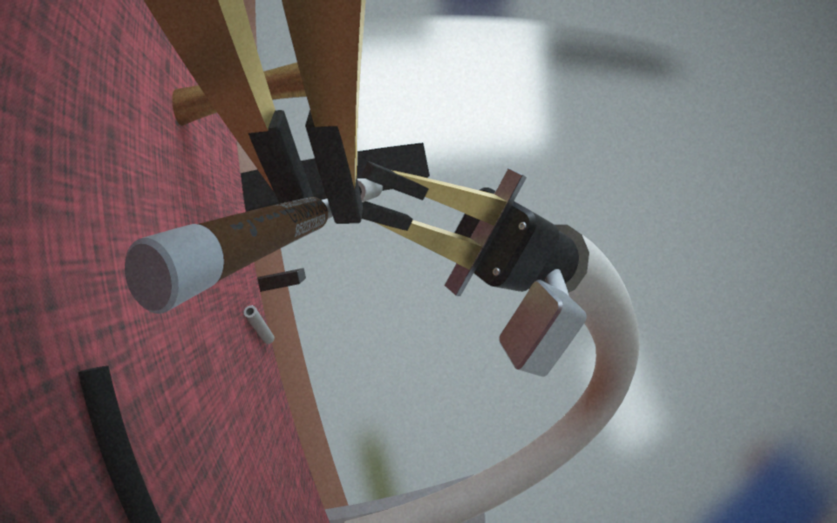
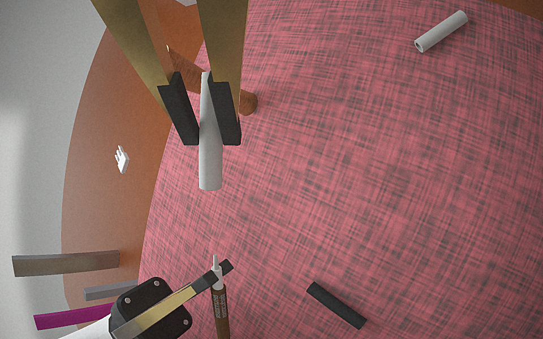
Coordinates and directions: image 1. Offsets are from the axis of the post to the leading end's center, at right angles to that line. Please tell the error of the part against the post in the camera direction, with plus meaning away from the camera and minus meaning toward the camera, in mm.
+2 mm

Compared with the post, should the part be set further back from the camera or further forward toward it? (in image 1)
Further forward

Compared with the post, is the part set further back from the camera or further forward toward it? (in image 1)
Further back

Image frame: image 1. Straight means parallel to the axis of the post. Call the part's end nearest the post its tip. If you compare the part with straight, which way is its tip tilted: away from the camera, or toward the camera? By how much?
Toward the camera, 2 degrees

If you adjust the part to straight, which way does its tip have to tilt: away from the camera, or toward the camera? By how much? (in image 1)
Away from the camera, 2 degrees

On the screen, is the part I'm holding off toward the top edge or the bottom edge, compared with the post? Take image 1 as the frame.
top

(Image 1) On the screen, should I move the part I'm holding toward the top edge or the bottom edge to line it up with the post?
bottom

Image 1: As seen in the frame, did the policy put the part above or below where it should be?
Above
